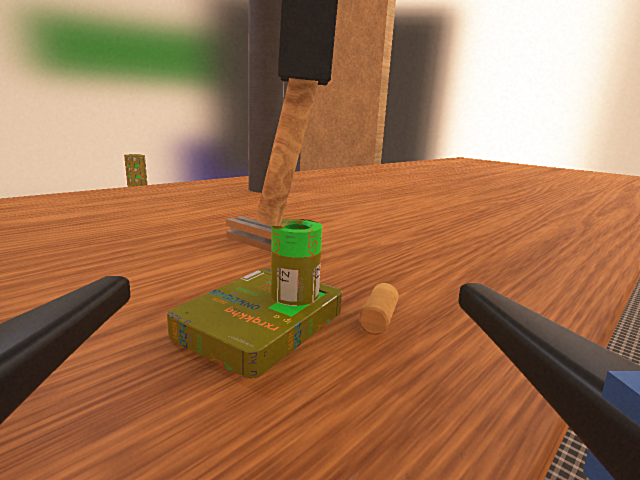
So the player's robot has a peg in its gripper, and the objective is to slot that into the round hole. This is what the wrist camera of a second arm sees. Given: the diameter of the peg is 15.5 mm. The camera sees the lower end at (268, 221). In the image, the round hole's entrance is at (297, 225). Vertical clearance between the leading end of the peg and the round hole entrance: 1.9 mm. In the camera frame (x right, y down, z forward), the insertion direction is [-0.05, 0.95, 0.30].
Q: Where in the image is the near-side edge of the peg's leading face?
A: (267, 224)

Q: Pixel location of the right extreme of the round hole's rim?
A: (310, 225)

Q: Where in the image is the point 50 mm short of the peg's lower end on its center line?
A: (289, 138)

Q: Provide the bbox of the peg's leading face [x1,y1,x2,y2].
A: [255, 217, 280, 226]

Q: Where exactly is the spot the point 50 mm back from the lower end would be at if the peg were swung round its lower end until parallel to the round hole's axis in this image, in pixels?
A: (268, 135)

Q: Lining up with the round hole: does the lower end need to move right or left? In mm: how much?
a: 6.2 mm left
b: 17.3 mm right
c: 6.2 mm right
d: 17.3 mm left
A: b

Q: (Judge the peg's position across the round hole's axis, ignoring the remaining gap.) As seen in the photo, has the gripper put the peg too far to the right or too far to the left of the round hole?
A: It has put it too far to the left.

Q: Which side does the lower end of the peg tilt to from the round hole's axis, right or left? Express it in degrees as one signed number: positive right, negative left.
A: -13

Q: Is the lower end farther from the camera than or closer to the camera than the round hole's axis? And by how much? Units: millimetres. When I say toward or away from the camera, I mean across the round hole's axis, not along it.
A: Hard to tell from this view: probably between 5.0 mm closer and 5.0 mm farther. A closer look or another angle would help.

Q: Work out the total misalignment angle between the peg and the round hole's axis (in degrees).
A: 13 deg
